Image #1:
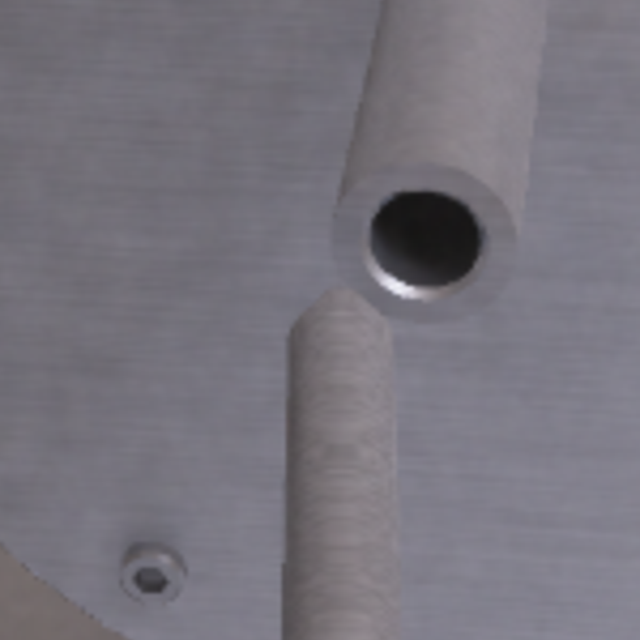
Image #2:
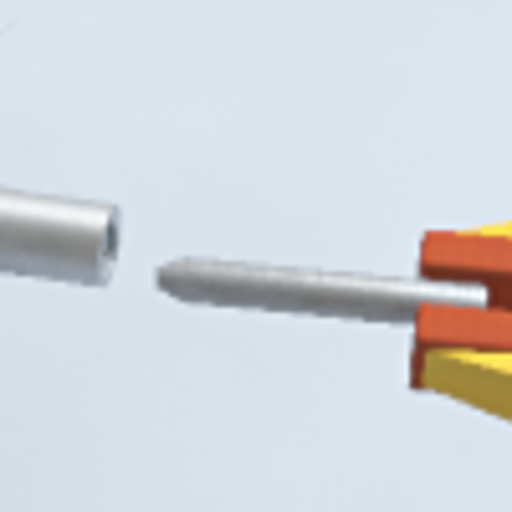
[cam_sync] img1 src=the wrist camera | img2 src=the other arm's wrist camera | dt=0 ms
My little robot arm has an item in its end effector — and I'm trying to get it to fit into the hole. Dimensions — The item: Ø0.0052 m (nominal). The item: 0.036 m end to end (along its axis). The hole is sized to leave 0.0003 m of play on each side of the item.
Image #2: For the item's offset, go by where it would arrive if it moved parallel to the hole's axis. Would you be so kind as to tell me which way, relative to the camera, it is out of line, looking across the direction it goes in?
Toward the camera
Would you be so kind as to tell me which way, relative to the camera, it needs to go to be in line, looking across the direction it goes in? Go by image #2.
Away from the camera
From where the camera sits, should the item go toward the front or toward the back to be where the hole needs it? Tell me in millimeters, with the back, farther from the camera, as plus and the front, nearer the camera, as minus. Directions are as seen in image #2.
+2.4 mm
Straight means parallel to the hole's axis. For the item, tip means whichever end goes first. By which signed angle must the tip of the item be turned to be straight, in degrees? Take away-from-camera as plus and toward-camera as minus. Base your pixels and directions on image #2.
+7°
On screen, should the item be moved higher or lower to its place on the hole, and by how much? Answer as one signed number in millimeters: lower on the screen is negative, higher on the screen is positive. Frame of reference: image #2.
+2.7 mm
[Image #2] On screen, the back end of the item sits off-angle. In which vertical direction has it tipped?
Up
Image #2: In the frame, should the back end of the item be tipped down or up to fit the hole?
down
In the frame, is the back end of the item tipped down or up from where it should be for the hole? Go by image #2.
up
